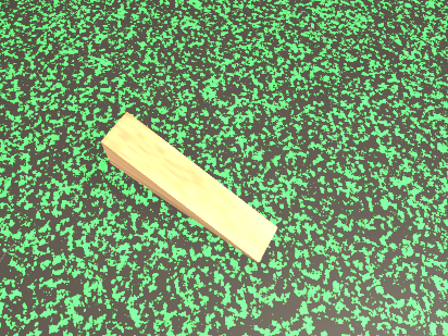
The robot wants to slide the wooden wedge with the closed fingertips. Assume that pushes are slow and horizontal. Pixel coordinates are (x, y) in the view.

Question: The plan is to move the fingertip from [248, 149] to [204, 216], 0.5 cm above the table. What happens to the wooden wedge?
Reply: It slides, and turns clockwise by about 35° (seen from above).
